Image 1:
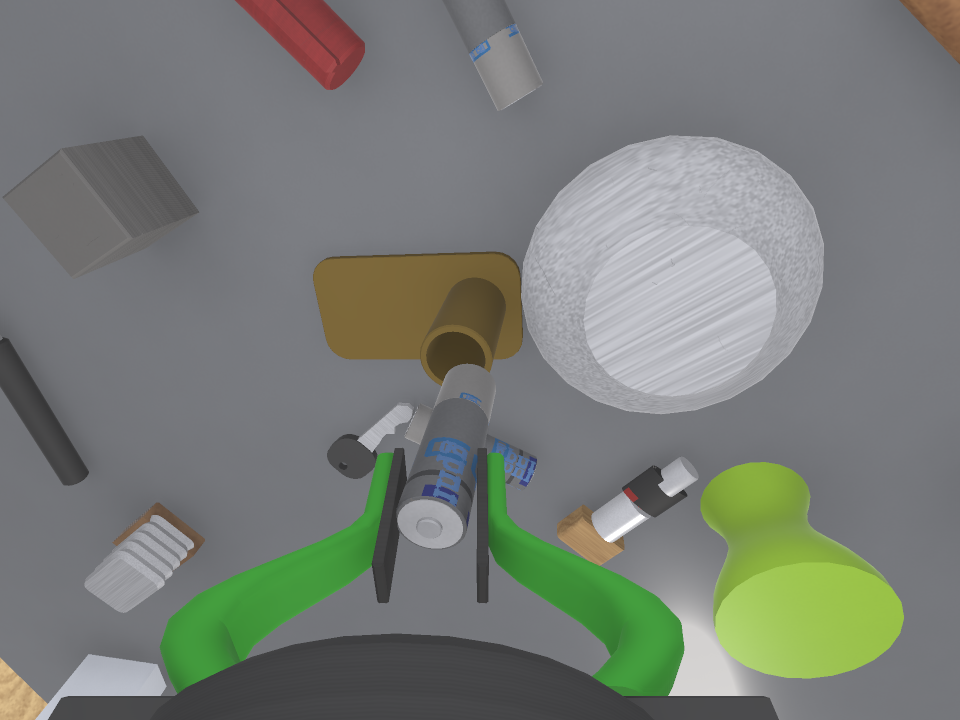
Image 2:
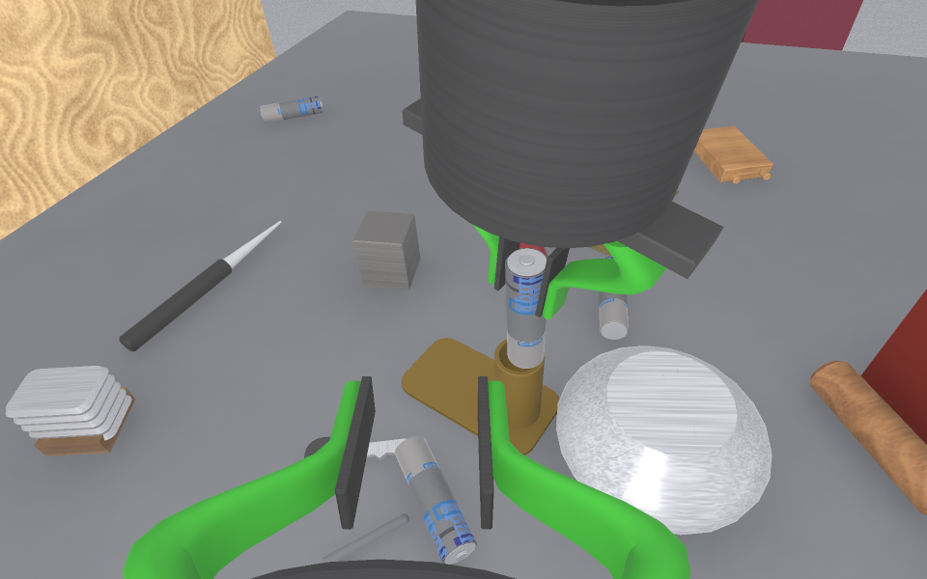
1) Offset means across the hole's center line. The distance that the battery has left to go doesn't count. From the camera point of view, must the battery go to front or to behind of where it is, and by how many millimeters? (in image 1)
To front, 1.8 mm
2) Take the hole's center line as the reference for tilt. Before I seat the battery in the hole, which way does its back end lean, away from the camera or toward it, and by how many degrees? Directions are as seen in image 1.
Away from the camera, by 2.2 degrees.
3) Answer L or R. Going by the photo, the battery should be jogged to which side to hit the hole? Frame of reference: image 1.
L
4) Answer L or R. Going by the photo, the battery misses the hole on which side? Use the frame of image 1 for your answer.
R
